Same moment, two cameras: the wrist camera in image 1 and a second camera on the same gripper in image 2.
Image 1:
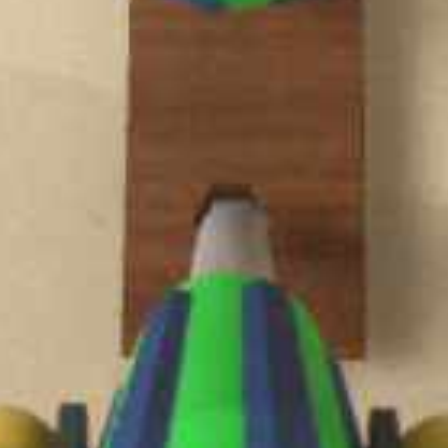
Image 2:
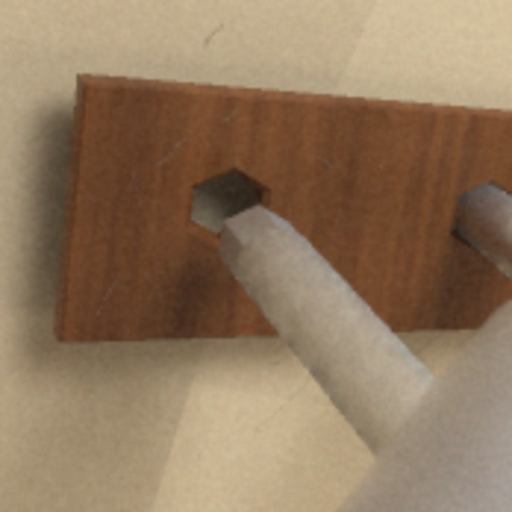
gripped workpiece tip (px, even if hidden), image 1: (233, 231)
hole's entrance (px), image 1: (233, 221)
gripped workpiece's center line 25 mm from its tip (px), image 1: (232, 259)
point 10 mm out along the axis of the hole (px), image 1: (233, 230)
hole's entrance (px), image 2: (229, 209)
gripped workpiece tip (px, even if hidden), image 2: (252, 237)
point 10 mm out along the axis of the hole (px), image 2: (251, 234)
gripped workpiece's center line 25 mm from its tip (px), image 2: (315, 310)
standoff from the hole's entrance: 11.0 mm
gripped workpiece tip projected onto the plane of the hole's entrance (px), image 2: (228, 209)
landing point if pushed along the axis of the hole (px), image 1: (233, 221)
